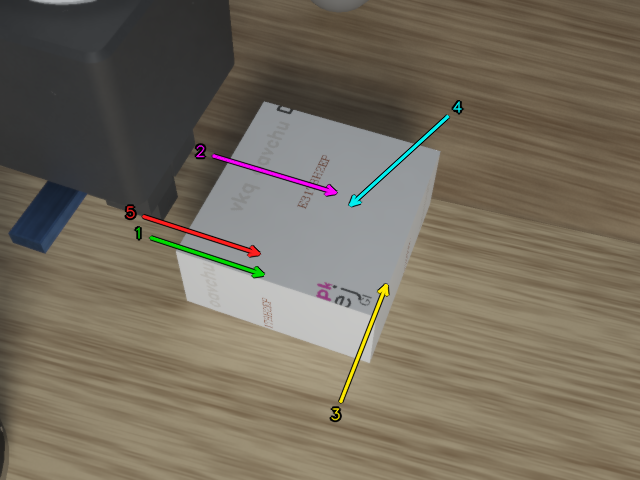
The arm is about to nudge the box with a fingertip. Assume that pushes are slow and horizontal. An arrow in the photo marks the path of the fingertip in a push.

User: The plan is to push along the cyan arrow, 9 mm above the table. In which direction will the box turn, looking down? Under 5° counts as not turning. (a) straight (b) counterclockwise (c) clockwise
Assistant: a

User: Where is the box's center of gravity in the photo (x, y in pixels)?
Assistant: (314, 225)
